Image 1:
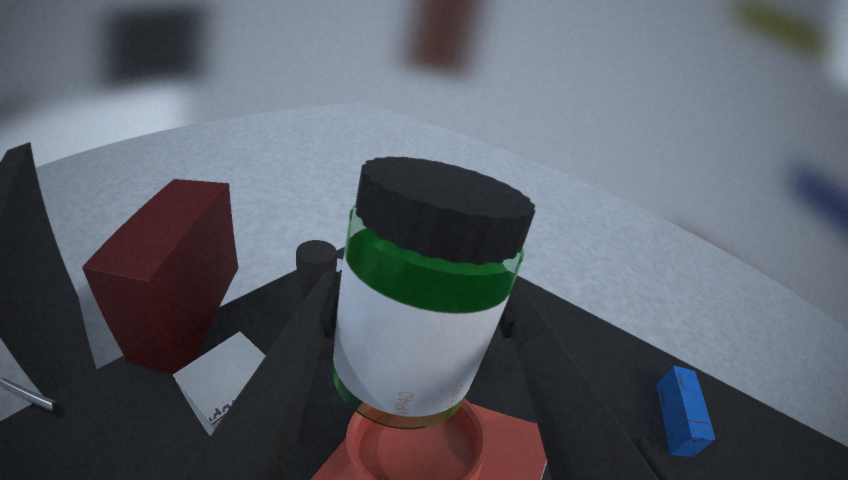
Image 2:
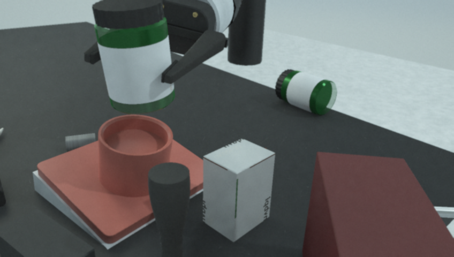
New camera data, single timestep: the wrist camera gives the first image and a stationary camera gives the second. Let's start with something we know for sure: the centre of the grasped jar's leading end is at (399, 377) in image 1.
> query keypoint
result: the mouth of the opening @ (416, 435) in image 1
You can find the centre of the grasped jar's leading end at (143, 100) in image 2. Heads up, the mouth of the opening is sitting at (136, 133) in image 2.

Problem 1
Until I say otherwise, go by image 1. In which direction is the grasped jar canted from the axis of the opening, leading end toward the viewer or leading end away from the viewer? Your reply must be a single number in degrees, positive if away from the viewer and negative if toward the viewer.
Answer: -0.9
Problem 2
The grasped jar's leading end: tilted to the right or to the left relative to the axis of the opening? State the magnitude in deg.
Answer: Left, 11.9°
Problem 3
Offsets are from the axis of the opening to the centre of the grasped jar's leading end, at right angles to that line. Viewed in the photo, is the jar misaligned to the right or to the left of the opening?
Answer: Left
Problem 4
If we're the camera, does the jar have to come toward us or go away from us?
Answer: toward us
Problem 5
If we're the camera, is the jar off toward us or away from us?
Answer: away from us
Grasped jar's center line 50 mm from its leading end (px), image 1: (427, 269)
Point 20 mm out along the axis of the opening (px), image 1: (416, 411)
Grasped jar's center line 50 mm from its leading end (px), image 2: (133, 41)
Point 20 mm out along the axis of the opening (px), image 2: (137, 114)
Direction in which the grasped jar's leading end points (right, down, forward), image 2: [0.03, 0.86, 0.51]
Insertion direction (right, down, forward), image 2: [-0.17, 0.83, 0.52]
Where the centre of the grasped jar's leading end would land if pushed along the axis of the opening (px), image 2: (141, 137)
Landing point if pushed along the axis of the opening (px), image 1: (403, 427)
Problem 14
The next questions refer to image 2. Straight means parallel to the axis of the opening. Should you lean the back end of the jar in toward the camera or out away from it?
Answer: toward
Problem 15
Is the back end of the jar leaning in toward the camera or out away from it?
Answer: away
